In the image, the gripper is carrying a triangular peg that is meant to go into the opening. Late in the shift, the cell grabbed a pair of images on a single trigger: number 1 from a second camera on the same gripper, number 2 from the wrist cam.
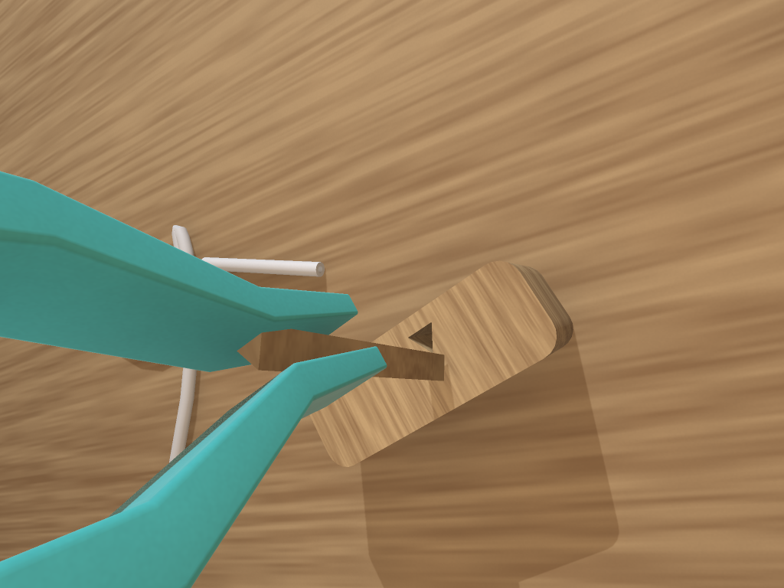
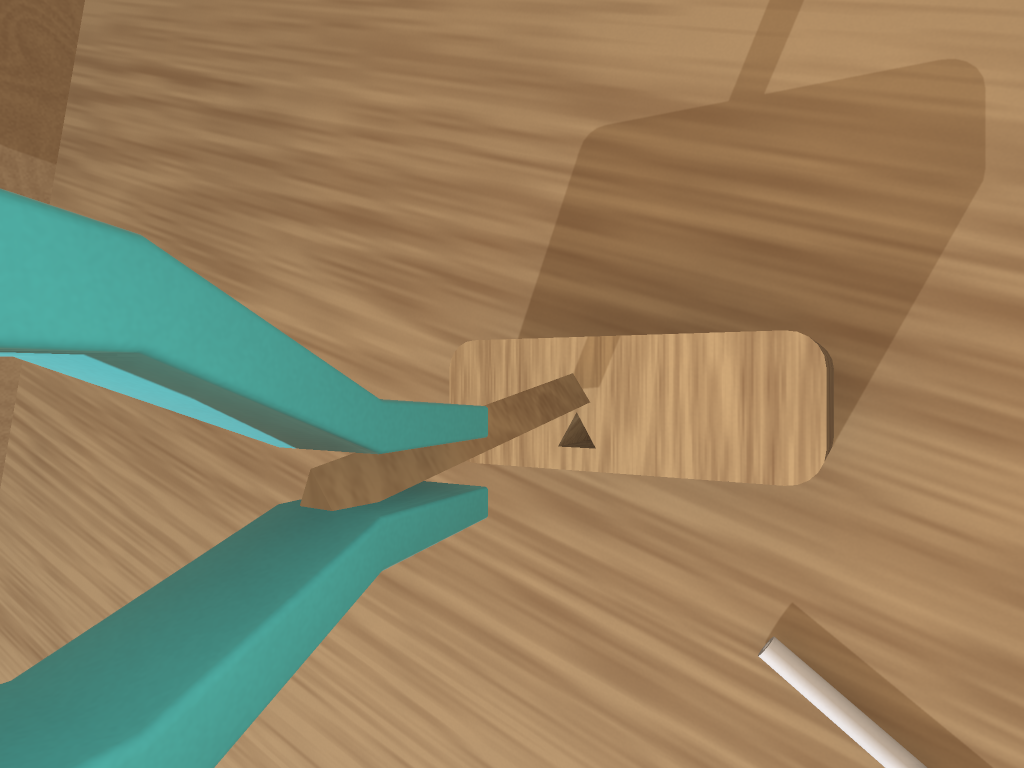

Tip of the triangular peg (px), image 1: [437, 367]
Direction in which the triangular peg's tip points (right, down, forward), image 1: [0.50, 0.18, 0.85]
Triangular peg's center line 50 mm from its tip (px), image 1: [352, 358]
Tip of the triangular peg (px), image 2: [574, 392]
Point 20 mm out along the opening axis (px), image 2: [542, 442]
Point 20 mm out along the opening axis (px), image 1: [397, 342]
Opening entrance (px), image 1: [424, 337]
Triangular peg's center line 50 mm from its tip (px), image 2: [455, 442]
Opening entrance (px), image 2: [576, 435]
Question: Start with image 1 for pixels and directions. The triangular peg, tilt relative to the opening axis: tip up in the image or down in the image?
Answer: Down
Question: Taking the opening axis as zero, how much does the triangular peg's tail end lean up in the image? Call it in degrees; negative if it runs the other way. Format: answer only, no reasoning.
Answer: 10.2
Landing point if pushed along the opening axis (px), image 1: [439, 366]
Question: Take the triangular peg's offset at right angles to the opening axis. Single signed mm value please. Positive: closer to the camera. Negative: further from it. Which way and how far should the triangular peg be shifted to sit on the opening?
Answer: -2.7
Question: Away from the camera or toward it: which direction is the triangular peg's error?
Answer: Toward the camera.
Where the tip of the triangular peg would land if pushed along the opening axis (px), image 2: [577, 392]
